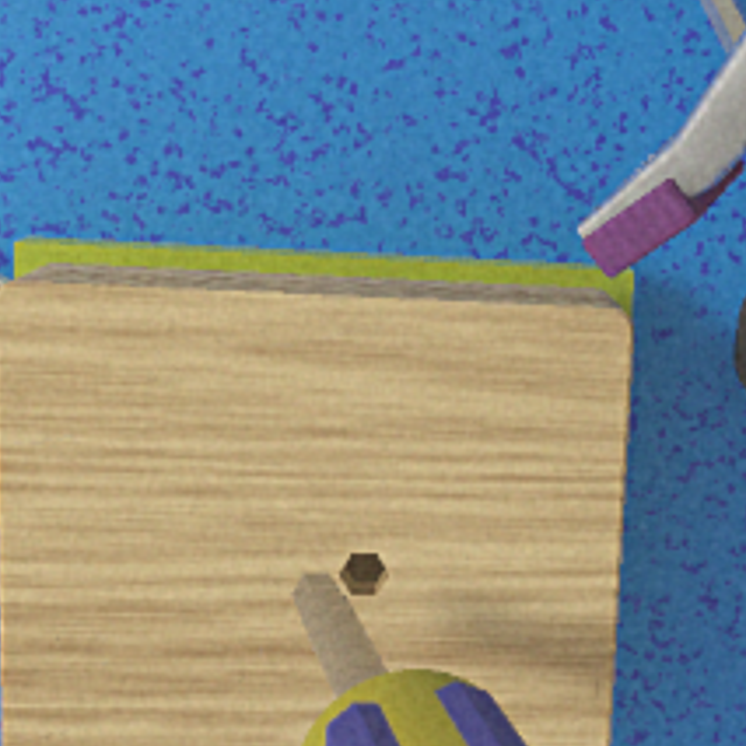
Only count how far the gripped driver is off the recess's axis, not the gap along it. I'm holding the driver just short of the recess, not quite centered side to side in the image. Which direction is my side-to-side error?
Leftward.
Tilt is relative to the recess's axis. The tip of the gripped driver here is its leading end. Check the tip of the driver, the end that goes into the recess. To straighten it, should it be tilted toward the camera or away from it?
Toward the camera
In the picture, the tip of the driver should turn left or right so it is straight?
right
